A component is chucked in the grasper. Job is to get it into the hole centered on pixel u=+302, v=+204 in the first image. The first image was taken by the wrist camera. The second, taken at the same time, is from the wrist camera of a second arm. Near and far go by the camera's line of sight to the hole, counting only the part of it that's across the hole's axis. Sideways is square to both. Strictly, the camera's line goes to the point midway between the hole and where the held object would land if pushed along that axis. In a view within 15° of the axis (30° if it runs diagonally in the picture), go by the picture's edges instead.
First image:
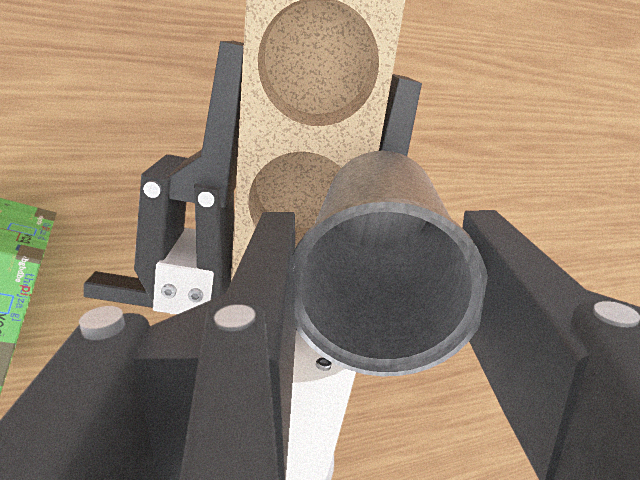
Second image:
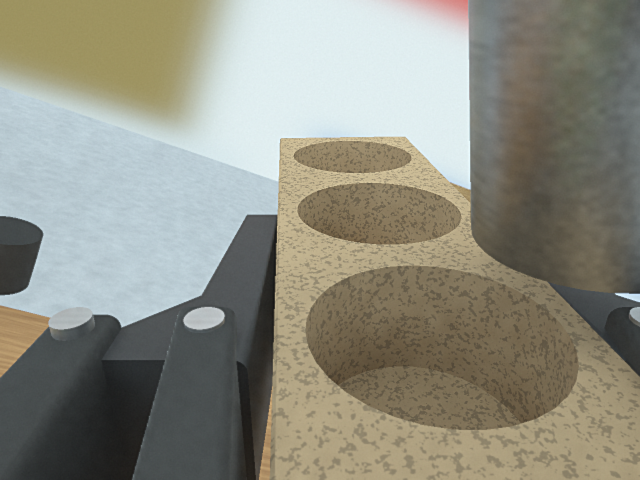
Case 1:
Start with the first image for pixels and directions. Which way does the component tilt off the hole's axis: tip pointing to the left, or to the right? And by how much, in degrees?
6 degrees right
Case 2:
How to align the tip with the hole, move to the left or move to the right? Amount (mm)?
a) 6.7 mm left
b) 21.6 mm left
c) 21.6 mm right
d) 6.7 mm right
b
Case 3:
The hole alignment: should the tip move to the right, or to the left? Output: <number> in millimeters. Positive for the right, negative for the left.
-21.6
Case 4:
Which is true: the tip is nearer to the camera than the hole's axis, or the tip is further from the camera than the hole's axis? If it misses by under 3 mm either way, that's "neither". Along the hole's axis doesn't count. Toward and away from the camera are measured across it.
neither
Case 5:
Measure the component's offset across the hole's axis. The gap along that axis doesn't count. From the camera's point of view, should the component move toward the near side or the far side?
Toward the far side.
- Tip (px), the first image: x=380, y=202
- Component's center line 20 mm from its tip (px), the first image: x=381, y=233
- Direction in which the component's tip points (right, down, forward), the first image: [0.10, -0.42, 0.90]
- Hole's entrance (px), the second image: x=434, y=327
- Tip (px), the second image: x=588, y=230
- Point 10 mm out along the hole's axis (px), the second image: x=444, y=253
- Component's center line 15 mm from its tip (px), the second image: x=608, y=111
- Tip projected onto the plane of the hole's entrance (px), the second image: x=571, y=293
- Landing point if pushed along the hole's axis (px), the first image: x=376, y=191
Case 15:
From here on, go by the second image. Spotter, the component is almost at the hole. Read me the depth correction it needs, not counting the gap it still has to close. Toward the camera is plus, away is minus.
+15.7 mm
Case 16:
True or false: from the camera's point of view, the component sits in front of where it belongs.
False
